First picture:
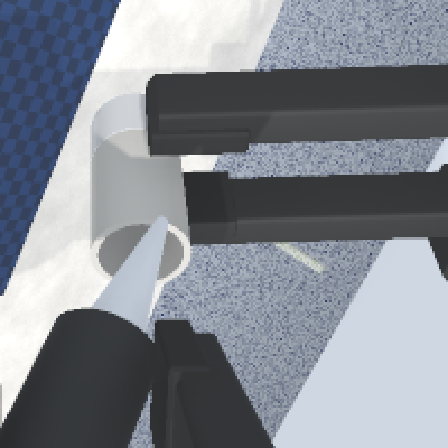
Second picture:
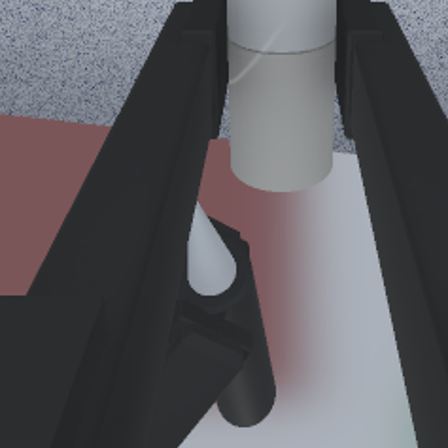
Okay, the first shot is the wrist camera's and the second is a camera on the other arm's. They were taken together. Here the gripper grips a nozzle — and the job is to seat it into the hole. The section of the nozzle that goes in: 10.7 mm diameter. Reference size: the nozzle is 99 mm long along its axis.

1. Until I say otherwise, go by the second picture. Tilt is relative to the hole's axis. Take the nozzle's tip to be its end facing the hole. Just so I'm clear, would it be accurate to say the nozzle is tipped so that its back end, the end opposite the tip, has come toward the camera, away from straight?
No

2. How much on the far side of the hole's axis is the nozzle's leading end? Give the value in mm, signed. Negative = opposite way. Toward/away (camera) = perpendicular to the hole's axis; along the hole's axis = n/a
-2.1

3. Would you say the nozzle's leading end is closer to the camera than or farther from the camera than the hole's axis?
Closer

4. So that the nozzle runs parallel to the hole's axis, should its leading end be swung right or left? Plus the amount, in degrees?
Right, 6°

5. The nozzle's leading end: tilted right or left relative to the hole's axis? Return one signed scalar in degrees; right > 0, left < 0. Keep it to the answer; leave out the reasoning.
-6

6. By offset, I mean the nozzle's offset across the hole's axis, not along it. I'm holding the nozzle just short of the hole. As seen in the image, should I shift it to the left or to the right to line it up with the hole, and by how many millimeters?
To the right, 17.2 mm

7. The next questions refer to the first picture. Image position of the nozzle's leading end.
(162, 220)

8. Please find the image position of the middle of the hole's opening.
(140, 255)

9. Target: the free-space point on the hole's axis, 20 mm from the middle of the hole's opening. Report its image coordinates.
(145, 336)

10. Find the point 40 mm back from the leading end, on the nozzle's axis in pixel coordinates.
(73, 418)

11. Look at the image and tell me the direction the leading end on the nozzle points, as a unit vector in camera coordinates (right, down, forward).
[0.36, -0.76, 0.54]

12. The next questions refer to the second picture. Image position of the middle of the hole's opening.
(281, 161)

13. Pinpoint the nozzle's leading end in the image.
(193, 206)

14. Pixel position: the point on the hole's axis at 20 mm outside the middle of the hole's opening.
(281, 246)

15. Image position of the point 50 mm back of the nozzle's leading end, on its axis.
(225, 320)

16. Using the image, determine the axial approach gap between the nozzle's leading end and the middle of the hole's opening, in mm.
7.8 mm

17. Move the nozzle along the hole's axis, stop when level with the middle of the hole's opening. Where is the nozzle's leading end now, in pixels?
(192, 171)

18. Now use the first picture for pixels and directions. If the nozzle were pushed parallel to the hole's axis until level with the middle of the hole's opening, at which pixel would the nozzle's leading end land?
(160, 190)

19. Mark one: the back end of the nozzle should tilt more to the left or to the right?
right

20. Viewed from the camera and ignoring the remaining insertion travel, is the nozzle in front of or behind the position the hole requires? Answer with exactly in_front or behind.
in_front
